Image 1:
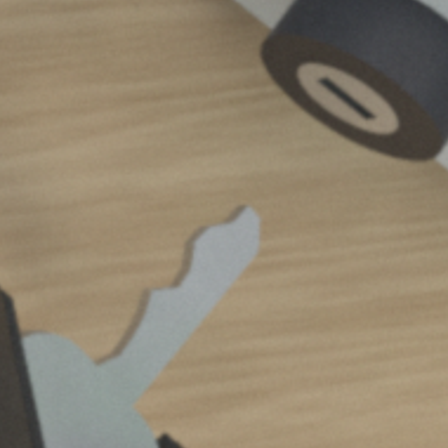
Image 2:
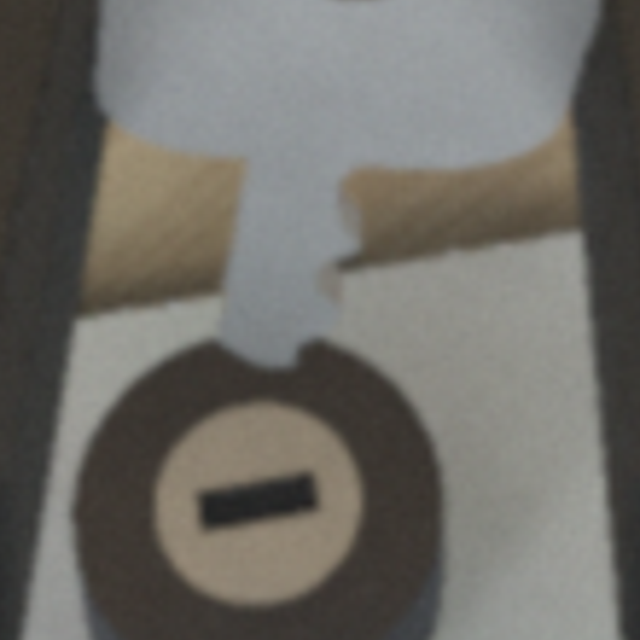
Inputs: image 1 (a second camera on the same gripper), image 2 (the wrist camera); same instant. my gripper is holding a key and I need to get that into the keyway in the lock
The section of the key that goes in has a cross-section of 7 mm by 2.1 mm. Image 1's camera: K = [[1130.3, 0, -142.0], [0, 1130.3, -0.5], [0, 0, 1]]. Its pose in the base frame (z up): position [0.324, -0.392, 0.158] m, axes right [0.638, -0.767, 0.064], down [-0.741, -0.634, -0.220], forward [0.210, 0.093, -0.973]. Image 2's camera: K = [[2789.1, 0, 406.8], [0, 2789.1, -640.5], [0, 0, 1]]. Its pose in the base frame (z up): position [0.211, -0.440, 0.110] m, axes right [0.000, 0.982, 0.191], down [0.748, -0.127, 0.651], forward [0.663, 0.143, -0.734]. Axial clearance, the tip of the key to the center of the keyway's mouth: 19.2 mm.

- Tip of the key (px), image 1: (248, 211)
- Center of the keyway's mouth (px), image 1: (346, 98)
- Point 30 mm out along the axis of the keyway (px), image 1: (206, 293)
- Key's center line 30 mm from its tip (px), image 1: (89, 402)
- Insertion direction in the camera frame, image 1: [0.64, -0.74, 0.21]
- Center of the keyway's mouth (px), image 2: (258, 501)
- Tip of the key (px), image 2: (275, 348)
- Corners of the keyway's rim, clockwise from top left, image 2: (194, 491), (314, 469), (321, 511), (200, 534)
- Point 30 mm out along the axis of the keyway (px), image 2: (239, 247)
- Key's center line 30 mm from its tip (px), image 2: (325, 107)
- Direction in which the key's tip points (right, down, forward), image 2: [-0.12, 0.67, 0.73]
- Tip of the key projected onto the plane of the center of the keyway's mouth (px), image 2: (284, 503)
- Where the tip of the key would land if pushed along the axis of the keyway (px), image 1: (337, 89)

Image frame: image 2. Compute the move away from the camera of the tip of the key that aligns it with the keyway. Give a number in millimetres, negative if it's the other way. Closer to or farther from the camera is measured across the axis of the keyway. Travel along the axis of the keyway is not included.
0.3

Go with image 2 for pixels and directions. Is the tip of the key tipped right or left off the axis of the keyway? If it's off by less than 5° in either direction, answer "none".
Left

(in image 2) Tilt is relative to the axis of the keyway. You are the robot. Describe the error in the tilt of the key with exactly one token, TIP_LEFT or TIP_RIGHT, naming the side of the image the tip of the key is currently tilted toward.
TIP_LEFT

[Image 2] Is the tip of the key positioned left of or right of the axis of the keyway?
Right

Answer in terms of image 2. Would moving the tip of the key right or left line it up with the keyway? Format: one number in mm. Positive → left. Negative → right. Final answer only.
1.7

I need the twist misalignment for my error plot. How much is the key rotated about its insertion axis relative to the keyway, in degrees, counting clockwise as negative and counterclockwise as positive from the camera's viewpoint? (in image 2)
-11°

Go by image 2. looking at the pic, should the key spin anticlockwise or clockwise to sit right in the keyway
anticlockwise

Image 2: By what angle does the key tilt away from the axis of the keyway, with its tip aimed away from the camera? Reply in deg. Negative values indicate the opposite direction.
7

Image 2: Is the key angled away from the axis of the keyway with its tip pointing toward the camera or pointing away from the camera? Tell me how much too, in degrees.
Away, 7°
